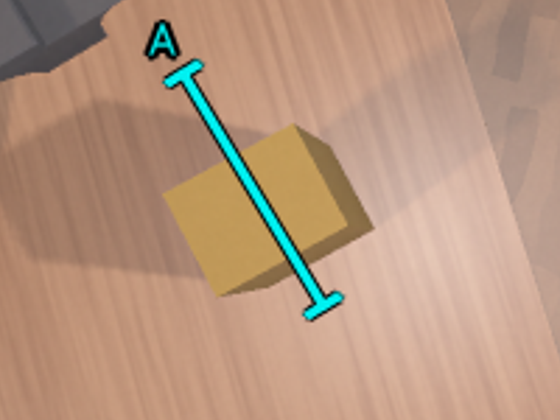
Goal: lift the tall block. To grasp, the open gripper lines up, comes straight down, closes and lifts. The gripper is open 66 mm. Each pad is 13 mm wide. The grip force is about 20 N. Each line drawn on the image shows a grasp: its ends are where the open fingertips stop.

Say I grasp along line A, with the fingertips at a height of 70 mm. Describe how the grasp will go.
It's held firmly, and lifts cleanly.
